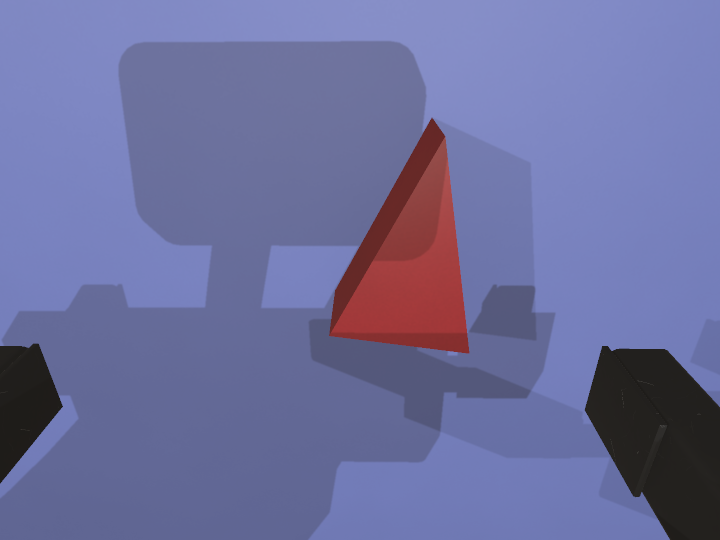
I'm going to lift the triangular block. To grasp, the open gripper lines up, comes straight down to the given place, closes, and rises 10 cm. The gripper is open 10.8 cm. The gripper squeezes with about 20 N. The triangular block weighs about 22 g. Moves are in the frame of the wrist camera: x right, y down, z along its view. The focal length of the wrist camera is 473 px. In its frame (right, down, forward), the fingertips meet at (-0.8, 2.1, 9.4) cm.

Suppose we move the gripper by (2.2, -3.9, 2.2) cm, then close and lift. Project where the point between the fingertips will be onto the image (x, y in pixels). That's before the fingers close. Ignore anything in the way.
(415, 197)

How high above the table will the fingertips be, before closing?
1.4 cm

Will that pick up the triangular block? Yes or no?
Yes

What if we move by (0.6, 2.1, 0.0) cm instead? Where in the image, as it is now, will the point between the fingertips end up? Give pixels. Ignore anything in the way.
(346, 481)

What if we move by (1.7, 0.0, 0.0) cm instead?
(406, 377)

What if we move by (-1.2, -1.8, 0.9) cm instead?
(268, 287)

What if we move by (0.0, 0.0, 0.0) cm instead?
(319, 376)

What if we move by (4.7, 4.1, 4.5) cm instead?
(491, 481)

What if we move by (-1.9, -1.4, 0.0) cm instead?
(221, 305)
